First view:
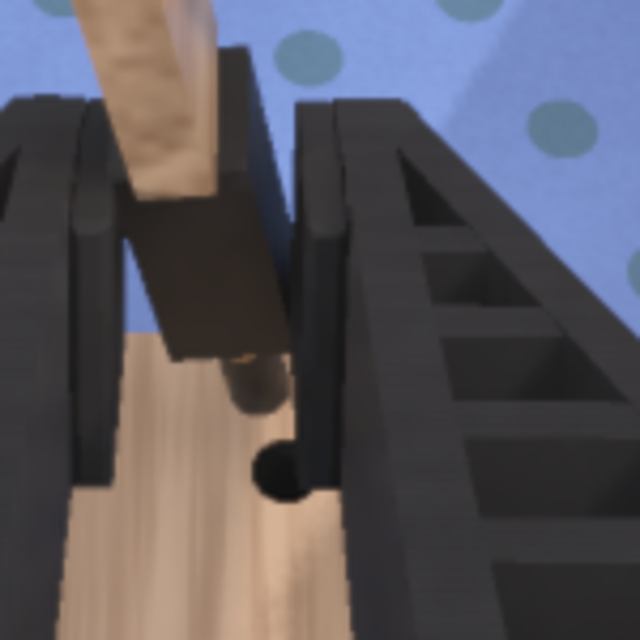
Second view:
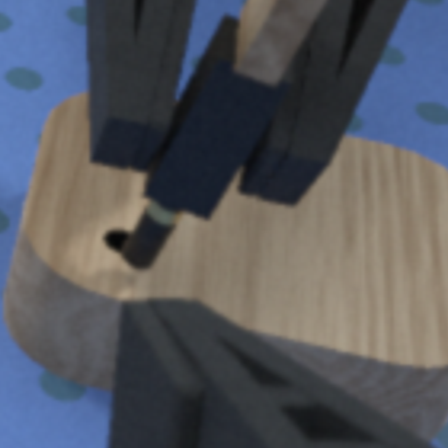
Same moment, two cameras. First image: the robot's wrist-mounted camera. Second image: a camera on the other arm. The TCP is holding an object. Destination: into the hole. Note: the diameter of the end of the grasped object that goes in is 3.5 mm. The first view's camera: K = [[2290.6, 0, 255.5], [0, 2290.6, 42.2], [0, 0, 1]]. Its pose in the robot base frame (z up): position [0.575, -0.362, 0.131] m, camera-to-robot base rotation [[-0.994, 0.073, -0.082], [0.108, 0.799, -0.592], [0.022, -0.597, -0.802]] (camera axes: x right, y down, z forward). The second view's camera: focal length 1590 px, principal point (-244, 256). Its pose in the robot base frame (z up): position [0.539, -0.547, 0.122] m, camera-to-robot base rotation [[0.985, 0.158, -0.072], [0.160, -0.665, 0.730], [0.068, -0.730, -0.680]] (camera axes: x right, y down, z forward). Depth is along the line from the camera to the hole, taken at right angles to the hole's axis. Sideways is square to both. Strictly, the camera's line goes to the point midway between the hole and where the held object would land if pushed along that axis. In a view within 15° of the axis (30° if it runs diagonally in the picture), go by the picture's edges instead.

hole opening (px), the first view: (286, 471)
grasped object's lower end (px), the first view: (260, 390)
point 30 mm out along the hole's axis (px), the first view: (307, 179)
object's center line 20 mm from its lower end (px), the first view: (204, 200)
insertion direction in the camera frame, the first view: [-0.02, 0.60, 0.80]
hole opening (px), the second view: (122, 241)
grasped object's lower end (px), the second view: (136, 258)
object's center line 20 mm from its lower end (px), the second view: (220, 111)
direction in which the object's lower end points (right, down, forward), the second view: [-0.22, 0.68, 0.70]
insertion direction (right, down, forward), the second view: [-0.07, 0.73, 0.68]
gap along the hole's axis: 2 mm
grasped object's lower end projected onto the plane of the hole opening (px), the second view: (132, 270)
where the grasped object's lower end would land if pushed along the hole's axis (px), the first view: (259, 404)

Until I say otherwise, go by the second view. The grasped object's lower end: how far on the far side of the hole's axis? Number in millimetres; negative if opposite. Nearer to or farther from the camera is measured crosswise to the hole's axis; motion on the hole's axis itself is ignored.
-4

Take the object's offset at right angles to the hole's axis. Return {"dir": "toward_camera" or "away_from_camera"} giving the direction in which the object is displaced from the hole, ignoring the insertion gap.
{"dir": "toward_camera"}

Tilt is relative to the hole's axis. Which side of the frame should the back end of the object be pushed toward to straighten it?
Left

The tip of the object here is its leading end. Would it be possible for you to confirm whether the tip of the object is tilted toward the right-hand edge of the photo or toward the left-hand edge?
It is tilted toward the left-hand edge.

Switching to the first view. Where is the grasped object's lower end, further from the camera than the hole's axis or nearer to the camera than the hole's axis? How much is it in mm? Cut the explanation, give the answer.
4 mm further

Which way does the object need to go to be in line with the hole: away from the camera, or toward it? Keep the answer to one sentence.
It needs to go toward the camera.
